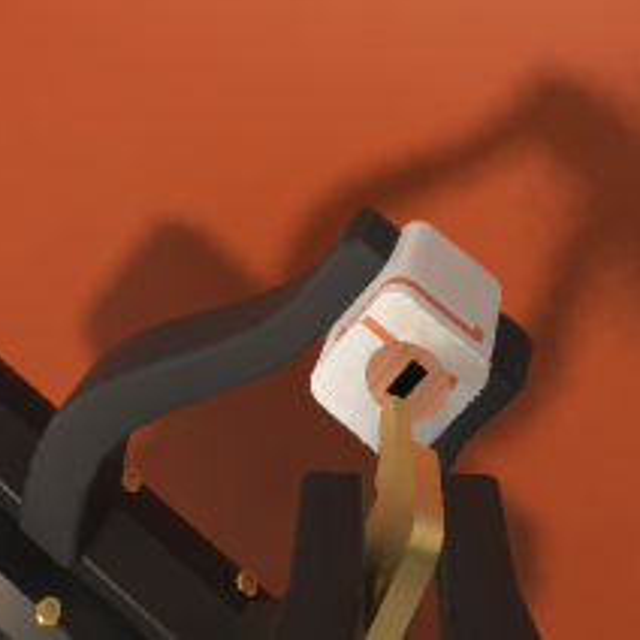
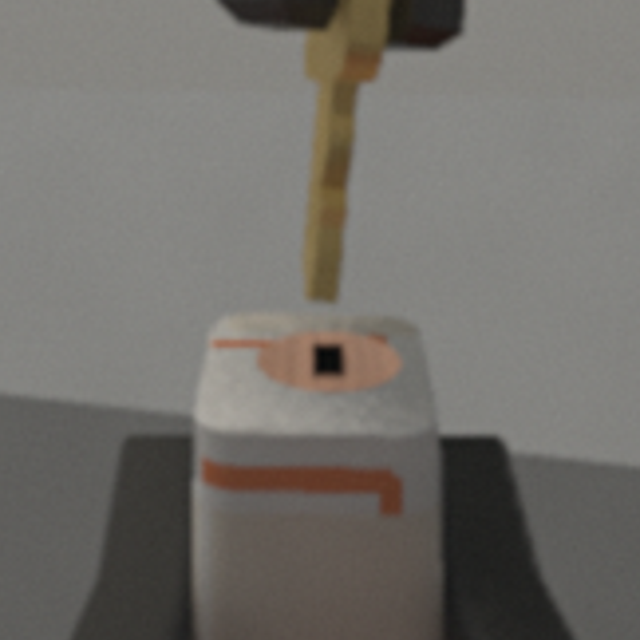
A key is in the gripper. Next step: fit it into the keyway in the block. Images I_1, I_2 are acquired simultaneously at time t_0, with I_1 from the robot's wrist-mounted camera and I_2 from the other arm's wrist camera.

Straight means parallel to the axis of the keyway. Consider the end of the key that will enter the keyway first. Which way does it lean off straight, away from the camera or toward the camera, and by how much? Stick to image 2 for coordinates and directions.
Toward the camera, 13°
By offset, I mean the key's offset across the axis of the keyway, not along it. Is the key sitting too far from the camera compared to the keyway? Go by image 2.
No
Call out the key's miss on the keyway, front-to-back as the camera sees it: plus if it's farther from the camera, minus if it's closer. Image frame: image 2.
-1.2 mm
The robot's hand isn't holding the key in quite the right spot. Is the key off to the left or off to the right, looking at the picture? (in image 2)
It's off to the left.
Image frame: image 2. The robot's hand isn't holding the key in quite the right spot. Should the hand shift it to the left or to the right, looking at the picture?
It should shift it to the right.
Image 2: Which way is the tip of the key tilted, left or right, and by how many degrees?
Left, 6 degrees
